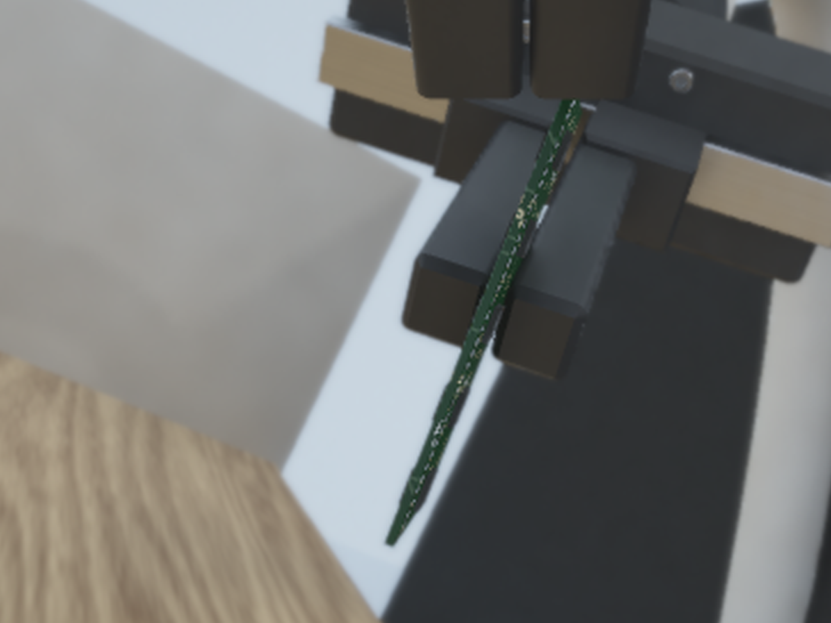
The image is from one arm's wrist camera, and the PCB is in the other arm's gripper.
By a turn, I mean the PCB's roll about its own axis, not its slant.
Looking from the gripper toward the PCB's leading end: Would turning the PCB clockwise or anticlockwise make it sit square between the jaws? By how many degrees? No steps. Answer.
4° clockwise
